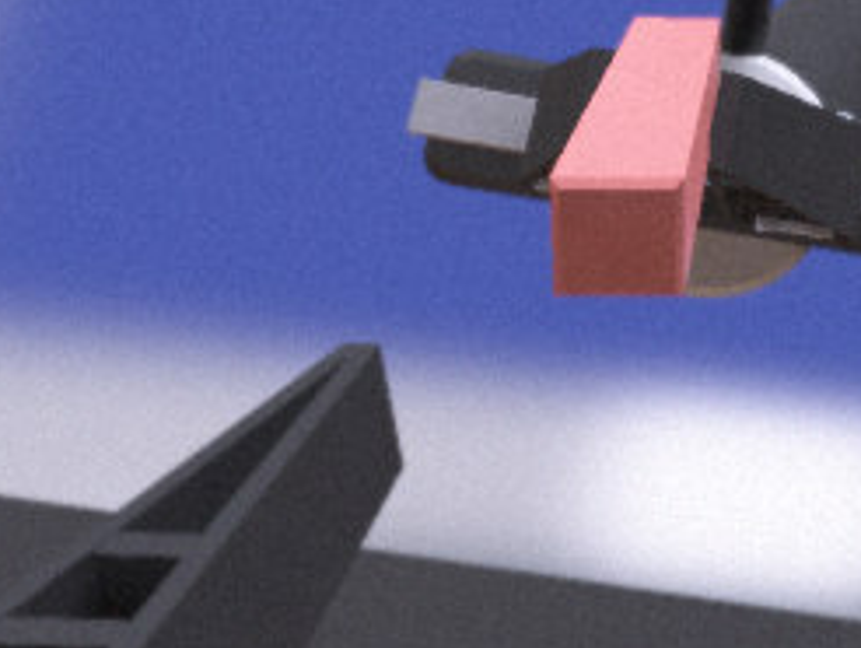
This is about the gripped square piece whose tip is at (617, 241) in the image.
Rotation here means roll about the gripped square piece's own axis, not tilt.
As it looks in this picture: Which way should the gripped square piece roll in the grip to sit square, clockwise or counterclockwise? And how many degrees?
Clockwise, 8.8°
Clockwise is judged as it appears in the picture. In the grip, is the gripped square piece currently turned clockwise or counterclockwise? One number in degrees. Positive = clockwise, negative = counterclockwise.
-8.8
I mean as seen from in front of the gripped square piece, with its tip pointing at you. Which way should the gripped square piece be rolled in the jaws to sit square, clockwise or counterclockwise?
Clockwise
